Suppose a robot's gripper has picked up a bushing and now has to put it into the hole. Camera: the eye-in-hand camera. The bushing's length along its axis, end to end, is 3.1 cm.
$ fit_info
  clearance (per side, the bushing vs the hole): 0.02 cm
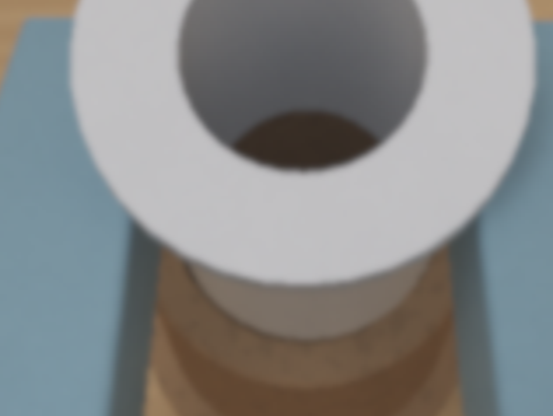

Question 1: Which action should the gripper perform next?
It's lined up and straight, so push it straight in.
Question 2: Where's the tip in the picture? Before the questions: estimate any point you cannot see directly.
(307, 203)
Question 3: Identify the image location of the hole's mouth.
(305, 207)
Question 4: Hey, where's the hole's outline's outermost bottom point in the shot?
(306, 344)
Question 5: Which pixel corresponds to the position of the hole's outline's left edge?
(172, 208)
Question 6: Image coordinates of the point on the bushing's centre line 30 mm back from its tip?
(302, 58)
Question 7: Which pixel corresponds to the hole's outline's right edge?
(439, 207)
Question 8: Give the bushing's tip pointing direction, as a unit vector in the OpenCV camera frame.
[0.02, 0.44, 0.90]
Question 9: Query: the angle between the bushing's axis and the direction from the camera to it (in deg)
14°
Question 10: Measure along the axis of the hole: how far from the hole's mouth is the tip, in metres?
Hard to tell when looking along the axis: roughly 0.0000 to 0.0070 m. A side view would settle it.
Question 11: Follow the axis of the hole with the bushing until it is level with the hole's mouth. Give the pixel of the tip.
(307, 207)
